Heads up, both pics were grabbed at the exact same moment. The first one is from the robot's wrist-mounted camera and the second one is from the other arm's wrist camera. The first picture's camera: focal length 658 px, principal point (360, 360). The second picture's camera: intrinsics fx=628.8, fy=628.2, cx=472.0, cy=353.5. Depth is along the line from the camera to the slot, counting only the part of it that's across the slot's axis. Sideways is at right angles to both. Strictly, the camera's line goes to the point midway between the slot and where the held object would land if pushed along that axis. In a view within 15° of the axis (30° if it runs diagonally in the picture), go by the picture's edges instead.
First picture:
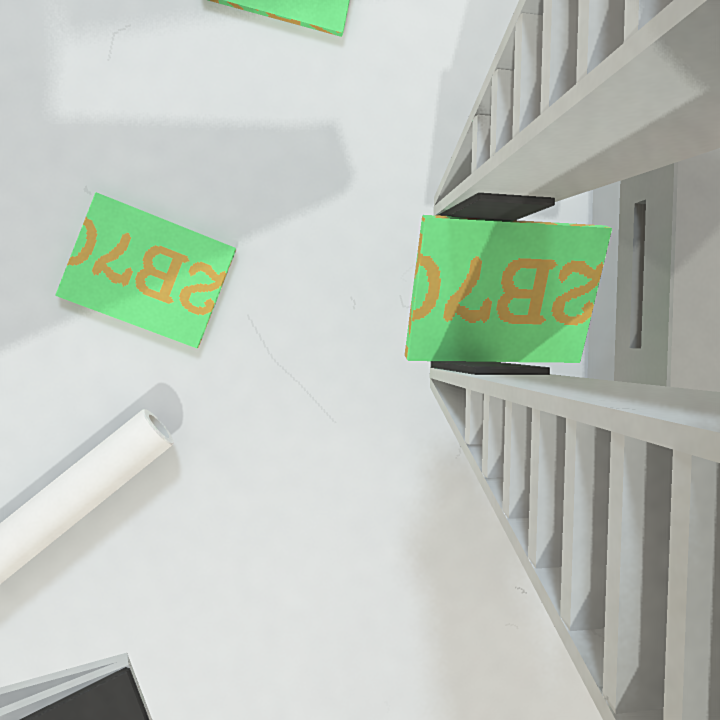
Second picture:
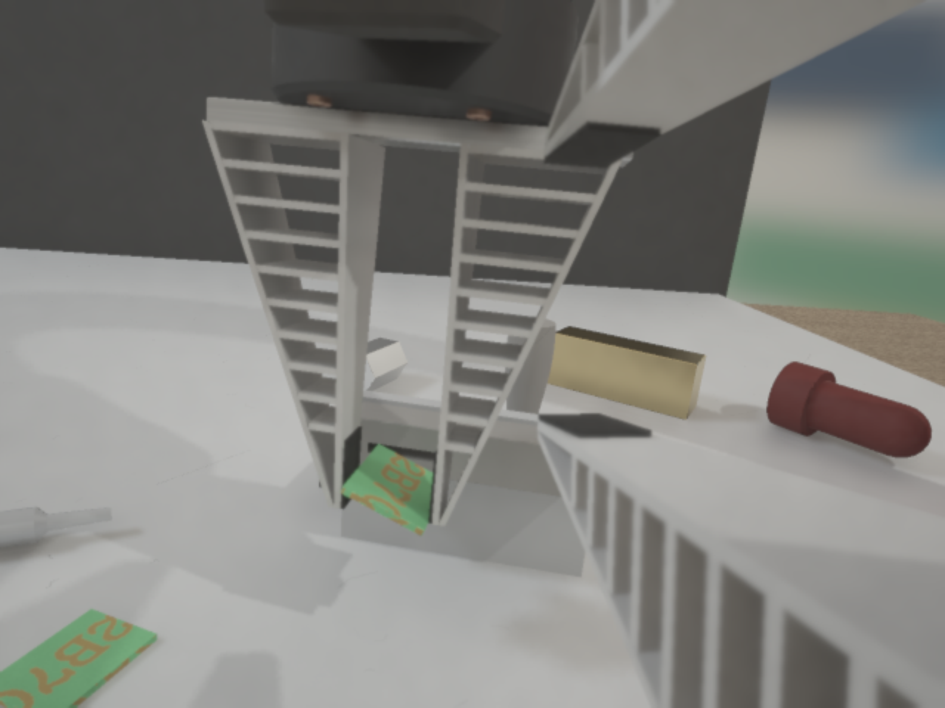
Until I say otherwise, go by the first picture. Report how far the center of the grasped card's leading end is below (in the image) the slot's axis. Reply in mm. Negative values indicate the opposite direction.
4

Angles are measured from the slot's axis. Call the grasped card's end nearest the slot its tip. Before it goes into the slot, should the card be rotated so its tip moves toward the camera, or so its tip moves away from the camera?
It should be rotated so its tip moves toward the camera.

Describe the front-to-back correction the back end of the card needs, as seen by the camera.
Leaning away from the camera

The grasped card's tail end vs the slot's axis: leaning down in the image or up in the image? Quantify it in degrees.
0°

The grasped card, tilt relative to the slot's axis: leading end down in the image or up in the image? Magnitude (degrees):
0°

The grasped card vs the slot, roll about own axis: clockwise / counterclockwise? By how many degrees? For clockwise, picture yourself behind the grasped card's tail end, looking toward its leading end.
clockwise, 21°

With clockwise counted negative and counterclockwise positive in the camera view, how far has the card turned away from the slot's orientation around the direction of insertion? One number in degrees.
-21°

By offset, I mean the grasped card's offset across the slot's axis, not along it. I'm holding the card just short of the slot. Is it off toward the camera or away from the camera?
It's off toward the camera.

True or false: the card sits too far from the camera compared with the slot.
False

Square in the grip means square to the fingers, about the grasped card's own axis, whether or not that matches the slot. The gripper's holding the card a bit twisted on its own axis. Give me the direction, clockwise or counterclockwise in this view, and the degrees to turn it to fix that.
Counterclockwise, 21°

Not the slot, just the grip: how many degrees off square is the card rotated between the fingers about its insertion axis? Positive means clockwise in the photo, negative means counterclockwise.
21°
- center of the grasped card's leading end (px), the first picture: (593, 296)
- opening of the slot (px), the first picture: (637, 275)
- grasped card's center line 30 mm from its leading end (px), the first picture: (426, 290)
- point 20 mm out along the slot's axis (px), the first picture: (528, 271)
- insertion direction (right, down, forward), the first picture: [0.99, 0.01, 0.14]
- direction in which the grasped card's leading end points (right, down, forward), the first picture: [0.98, 0.01, 0.21]
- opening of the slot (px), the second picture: (406, 453)
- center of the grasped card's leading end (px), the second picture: (411, 464)
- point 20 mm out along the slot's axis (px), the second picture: (388, 481)
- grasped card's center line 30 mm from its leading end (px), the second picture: (384, 508)
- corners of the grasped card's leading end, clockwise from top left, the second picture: (378, 443), (447, 480), (444, 485), (376, 449)
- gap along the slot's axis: 8 mm
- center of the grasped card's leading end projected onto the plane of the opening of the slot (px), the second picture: (418, 453)
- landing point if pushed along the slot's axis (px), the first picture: (638, 297)
